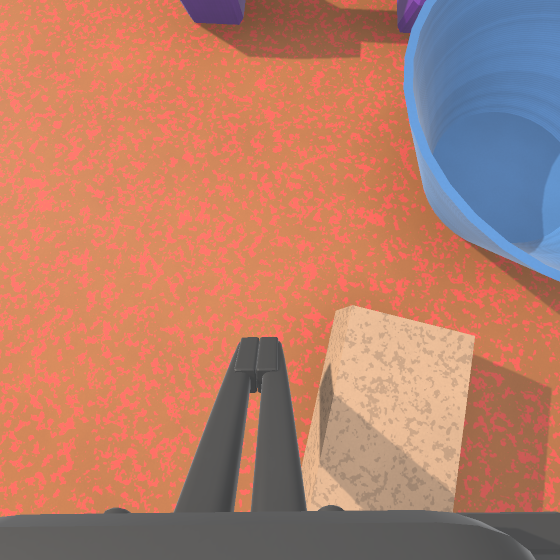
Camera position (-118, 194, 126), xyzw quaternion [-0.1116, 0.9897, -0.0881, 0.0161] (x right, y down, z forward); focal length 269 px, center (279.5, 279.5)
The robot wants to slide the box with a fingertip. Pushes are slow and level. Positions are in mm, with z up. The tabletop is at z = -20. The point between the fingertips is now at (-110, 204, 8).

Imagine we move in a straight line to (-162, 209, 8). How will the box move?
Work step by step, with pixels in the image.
The push goes from (260, 347) to (378, 388).
In the image, it goes mostly right.
The center of mass is at (379, 408). Projected to the push's height, it's at (388, 415).
The push's line passes above the center of mass.
Pushing right, above the center of mass, turns it clockwise.
Answer: It slides, and turns clockwise by about 15° (seen from above).
